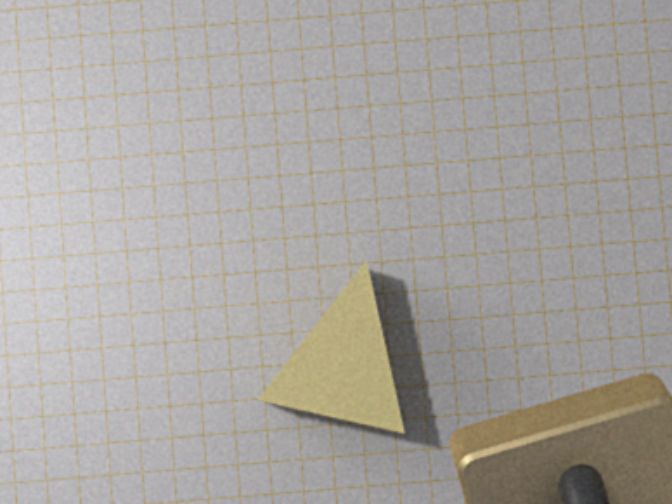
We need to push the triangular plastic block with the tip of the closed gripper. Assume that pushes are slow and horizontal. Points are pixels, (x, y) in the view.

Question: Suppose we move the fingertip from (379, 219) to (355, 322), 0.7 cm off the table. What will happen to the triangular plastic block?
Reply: It slides along with almost no turn.
